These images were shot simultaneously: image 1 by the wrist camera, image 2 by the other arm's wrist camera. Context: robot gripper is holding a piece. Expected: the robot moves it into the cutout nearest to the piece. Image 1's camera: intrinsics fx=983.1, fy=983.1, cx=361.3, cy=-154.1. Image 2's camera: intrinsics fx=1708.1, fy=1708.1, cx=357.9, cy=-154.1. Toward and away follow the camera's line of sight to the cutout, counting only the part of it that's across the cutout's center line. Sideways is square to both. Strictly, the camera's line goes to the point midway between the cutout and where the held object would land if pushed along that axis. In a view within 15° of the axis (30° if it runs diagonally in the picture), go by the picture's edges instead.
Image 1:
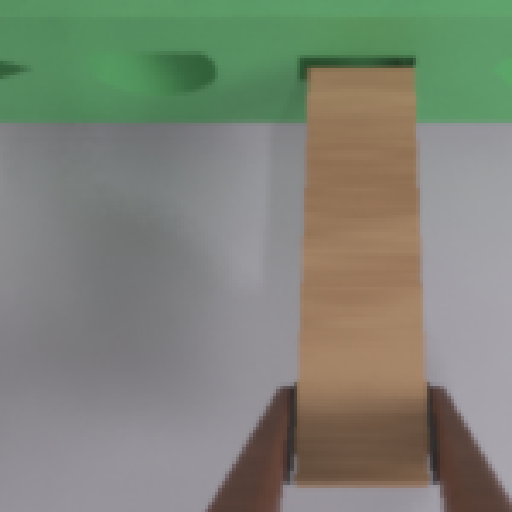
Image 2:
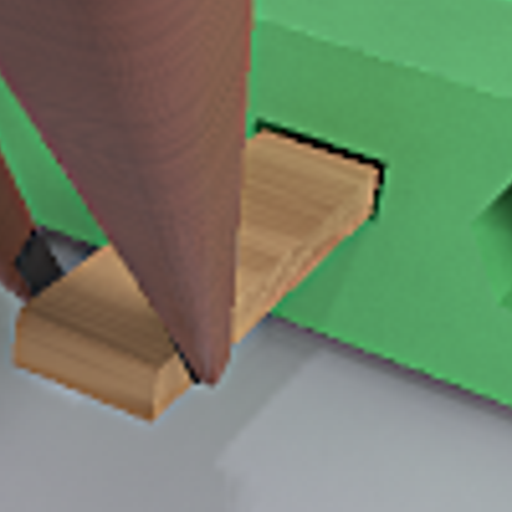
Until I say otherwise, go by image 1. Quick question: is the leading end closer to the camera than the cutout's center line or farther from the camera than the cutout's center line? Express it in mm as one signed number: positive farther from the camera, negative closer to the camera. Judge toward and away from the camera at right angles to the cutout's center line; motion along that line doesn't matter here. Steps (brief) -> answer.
Image 1: leading end at (361, 76), cutout at (356, 68)
Image 2: leading end at (316, 171), cutout at (314, 169)
Let g be the gap along the axis, d the offset away from image 1's camera, and s the offset to the right in image 1
s ≈ 1.2 mm
In image 1 it looks 1.6 mm out along the axis: 0.9 g + 0.43 d = 1.6
In image 2 it looks 0.4 mm across the axis (down is positive): 0.59 d + 0.81 s = 0.4
Solving: g = 2.2 mm, d = -1.0 mm
So: -1.0
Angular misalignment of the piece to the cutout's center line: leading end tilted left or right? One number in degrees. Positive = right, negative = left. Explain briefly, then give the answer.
Leading end at (361, 76)
50 mm back along its center line: (361, 333)
If it were straight, that would be at (361, 333)
The difference has a component of 0.3 px right
At about 5.5 px/mm, that's 0.3 / 5.5 = 0.1 mm
Its tail end leans asin(0.1 / 50) = 0° that way
So: 0
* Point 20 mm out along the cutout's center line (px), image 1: (355, 160)
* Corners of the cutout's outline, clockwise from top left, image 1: (296, 56), (416, 57), (414, 80), (299, 80)
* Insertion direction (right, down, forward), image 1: [0.00, -0.79, 0.62]
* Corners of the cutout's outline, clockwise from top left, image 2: (255, 117), (386, 162), (375, 222), (246, 176)
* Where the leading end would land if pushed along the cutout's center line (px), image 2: (321, 166)
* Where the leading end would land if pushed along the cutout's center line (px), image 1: (361, 66)
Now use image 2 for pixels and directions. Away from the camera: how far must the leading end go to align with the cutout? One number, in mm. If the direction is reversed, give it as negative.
1.5
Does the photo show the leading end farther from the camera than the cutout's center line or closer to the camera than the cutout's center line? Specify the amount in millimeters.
Closer, 1.5 mm
